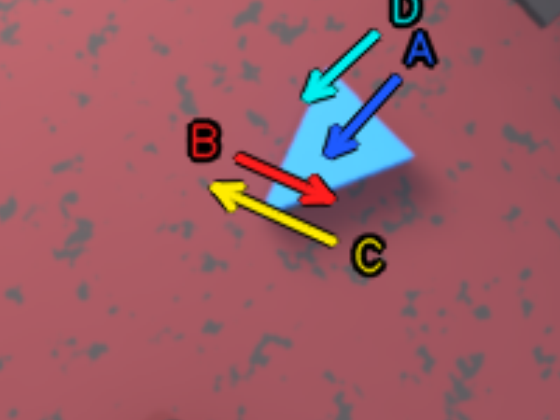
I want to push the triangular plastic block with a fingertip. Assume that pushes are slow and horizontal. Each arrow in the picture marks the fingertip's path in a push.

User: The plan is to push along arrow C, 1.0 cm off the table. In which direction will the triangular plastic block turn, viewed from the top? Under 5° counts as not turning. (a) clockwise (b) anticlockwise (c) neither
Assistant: a

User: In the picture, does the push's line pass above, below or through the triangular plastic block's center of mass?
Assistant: Below it

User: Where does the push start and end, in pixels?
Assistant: From (332, 241) to (216, 187)
